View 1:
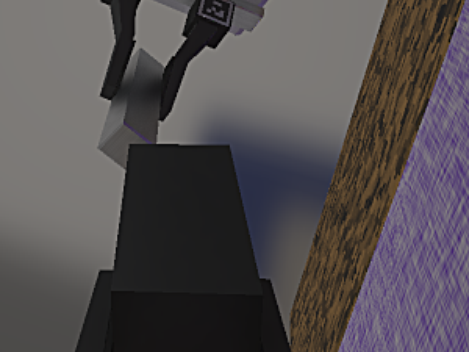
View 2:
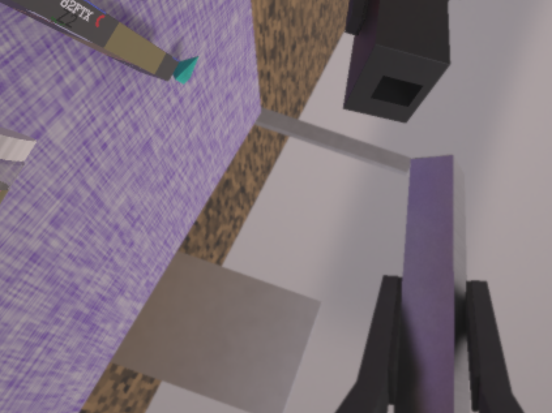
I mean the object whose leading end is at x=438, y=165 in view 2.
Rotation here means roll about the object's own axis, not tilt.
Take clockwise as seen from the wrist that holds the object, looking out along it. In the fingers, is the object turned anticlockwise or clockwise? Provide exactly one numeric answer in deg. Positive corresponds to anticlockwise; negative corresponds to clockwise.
+17.4
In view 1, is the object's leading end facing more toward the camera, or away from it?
Toward
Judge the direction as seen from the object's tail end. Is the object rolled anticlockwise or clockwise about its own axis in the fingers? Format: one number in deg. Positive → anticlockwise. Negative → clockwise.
+17.4
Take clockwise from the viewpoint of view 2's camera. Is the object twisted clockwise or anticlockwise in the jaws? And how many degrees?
Anticlockwise, 17.4°
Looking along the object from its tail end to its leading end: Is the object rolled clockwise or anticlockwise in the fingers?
Anticlockwise
